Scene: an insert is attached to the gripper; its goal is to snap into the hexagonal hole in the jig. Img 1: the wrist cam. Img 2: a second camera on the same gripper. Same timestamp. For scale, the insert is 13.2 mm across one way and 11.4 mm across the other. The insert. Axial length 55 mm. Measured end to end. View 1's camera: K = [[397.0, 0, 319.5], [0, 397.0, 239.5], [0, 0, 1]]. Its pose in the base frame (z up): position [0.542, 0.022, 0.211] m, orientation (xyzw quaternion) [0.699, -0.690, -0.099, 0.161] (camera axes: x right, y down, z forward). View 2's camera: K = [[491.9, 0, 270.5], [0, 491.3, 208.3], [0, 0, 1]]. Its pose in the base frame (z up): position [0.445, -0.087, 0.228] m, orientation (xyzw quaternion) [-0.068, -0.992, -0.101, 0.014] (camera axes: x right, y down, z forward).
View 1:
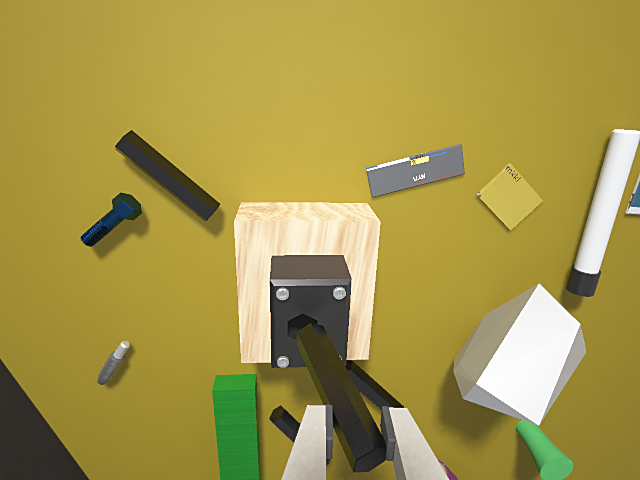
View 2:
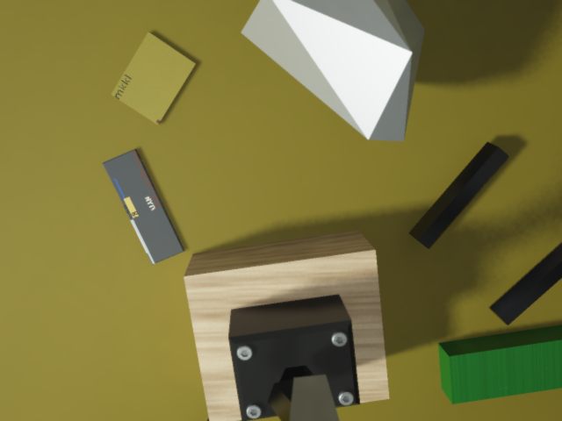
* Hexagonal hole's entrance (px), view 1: (302, 328)
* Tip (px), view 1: (309, 334)
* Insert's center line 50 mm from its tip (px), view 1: (364, 446)
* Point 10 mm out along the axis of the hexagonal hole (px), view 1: (303, 341)
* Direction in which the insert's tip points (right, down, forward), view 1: [-0.36, -0.52, 0.77]
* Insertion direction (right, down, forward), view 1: [-0.08, -0.36, 0.93]
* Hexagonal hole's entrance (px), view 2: (297, 382)
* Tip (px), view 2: (285, 397)
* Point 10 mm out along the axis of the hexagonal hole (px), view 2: (300, 397)
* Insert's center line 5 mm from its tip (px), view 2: (288, 401)
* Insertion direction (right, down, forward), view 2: [-0.04, -0.20, 0.98]
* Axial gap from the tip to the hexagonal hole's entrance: 12.1 mm
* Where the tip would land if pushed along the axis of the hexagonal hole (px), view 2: (283, 378)
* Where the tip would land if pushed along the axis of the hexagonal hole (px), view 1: (307, 318)
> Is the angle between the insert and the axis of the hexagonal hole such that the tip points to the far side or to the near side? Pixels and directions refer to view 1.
Near side
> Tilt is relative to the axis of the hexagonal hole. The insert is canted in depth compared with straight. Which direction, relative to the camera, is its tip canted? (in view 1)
Toward the camera
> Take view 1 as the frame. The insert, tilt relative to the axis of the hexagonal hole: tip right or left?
Left
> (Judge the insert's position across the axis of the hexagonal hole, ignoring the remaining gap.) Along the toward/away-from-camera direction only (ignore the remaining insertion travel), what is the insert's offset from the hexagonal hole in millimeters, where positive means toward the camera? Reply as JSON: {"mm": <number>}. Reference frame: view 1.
{"mm": 4.9}
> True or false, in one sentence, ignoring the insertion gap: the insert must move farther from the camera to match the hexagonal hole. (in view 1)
True, it must move farther from the camera.
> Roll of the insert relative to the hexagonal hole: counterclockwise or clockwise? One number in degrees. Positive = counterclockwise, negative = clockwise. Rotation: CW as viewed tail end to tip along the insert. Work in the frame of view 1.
0
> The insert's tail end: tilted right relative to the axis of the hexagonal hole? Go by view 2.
Yes
